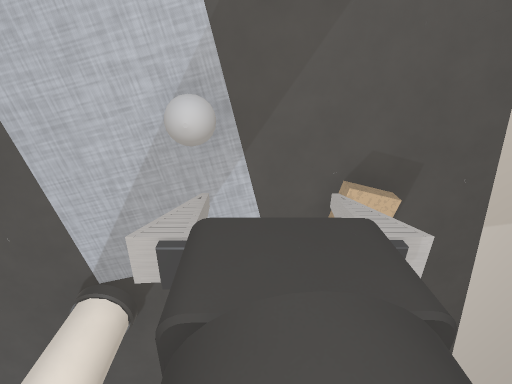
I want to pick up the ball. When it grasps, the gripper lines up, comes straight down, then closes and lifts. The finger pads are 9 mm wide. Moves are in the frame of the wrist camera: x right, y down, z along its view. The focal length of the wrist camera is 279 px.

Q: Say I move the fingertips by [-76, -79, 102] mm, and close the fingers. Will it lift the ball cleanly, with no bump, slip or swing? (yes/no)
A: yes

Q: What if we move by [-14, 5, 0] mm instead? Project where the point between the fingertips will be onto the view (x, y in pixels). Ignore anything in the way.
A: [248, 207]

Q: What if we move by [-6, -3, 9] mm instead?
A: [261, 195]

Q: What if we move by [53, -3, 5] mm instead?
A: [351, 194]

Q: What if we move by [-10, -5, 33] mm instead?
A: [254, 191]
